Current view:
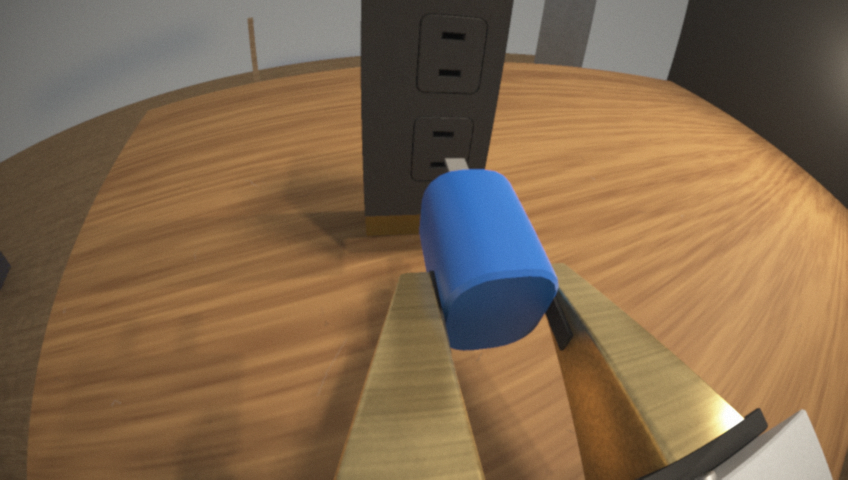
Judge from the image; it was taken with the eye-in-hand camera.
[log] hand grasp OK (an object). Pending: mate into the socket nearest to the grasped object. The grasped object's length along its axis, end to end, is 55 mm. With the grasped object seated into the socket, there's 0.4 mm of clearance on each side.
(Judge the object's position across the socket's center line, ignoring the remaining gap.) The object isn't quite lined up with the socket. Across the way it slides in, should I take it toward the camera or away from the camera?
toward
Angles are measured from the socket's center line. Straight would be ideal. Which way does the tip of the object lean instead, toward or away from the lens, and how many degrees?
Toward the lens, 2°
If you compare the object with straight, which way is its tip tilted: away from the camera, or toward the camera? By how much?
Toward the camera, 2 degrees
